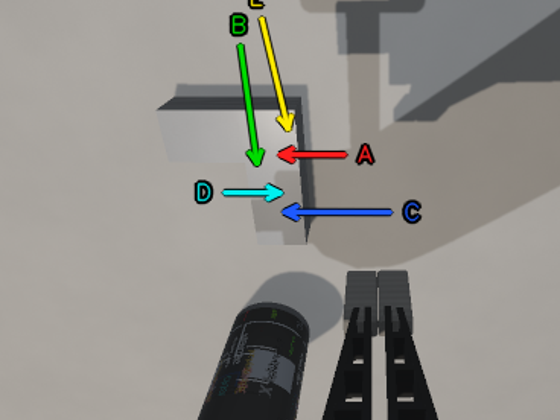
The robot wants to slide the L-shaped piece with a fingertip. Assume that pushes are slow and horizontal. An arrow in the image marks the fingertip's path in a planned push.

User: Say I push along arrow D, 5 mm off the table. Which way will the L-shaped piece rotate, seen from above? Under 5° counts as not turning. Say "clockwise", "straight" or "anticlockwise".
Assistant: anticlockwise

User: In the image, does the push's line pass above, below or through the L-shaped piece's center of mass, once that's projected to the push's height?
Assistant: Below it

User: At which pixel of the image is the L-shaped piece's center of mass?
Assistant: [256, 159]
